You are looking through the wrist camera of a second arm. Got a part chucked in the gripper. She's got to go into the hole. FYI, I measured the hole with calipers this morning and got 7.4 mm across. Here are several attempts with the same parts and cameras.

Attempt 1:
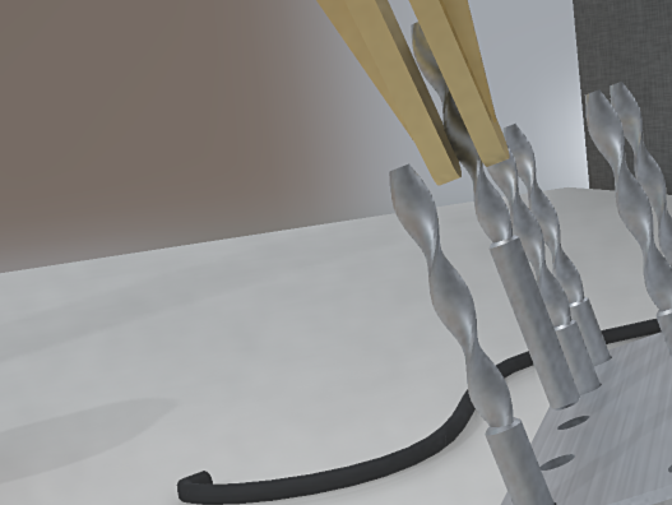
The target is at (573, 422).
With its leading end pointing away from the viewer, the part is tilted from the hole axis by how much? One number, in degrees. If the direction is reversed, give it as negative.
0

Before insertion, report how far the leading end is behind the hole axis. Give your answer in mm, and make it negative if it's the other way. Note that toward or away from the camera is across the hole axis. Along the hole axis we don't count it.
0

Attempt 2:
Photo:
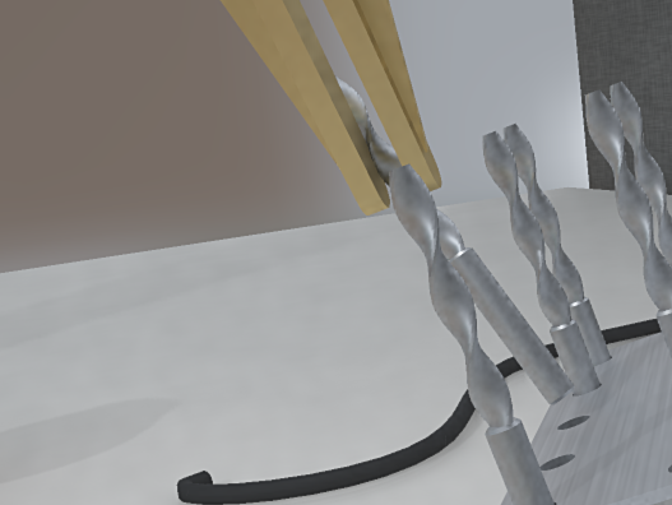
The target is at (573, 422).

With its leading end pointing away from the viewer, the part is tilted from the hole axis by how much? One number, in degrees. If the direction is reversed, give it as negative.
-10

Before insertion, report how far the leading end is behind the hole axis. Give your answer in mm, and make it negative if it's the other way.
0

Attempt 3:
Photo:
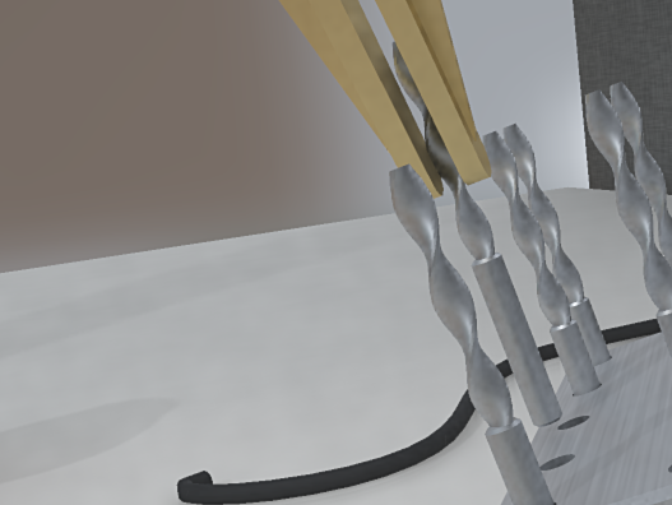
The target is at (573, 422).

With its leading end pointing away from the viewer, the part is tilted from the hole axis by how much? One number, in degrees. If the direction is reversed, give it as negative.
2

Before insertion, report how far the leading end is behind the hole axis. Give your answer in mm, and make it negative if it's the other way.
0

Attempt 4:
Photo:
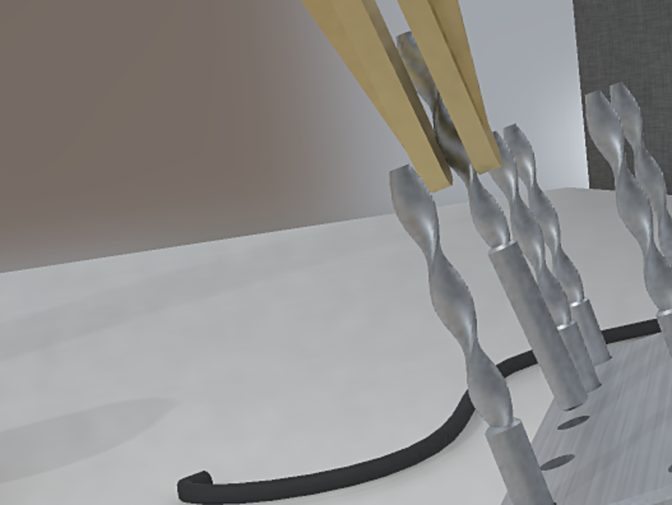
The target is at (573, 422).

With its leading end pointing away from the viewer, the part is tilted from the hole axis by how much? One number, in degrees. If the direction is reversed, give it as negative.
0

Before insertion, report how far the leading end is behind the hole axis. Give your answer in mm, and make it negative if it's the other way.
0

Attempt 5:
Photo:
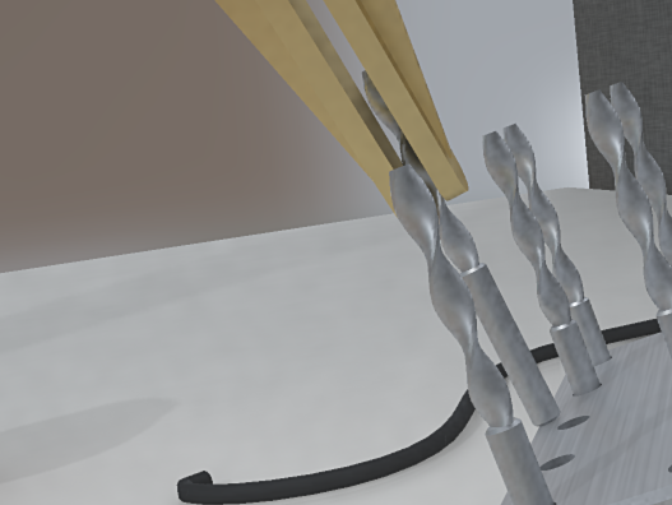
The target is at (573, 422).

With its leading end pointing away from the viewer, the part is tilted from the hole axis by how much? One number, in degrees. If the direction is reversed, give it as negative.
0

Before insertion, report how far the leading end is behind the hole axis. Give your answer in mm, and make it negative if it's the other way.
9

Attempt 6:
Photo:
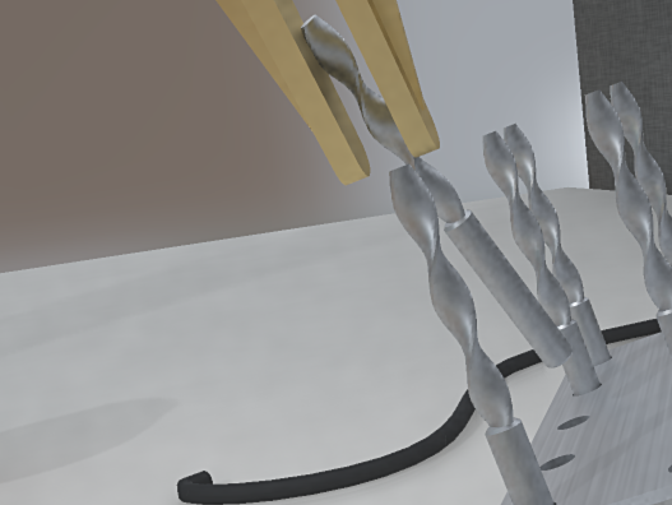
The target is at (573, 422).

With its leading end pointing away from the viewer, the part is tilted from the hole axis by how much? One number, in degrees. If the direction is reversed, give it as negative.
13

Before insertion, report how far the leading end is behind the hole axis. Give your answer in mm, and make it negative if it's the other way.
-3

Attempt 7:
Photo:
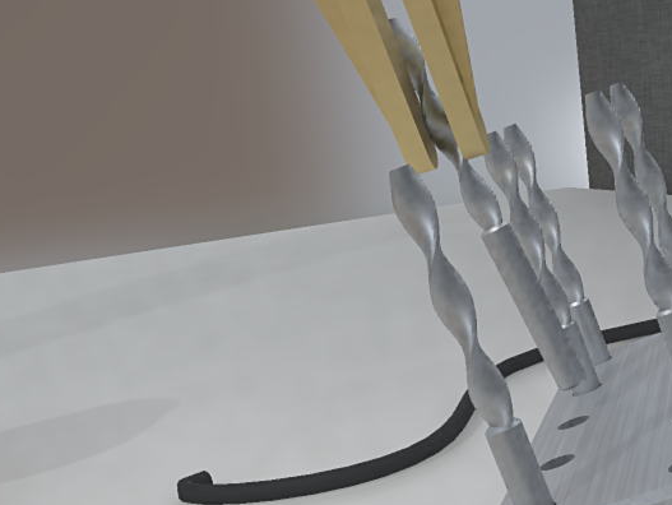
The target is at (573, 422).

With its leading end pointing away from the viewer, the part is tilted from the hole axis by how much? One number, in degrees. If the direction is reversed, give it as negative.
-1

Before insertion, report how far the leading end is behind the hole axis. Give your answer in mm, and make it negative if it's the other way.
1

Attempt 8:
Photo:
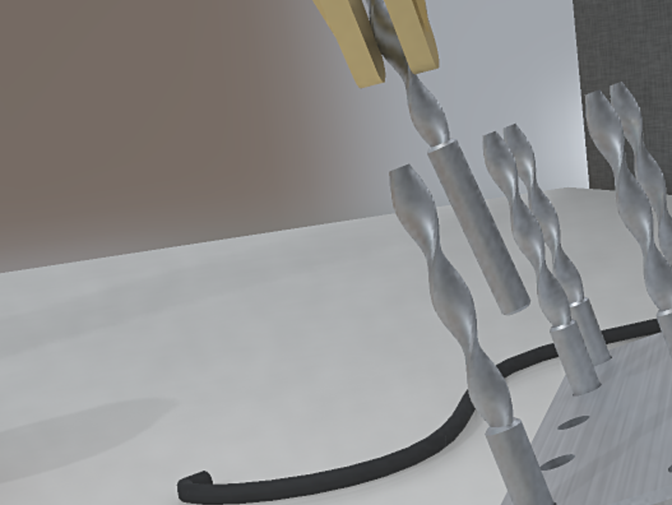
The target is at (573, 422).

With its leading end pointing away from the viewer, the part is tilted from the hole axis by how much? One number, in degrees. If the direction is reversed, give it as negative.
3

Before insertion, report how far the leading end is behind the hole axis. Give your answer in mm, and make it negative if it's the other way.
0
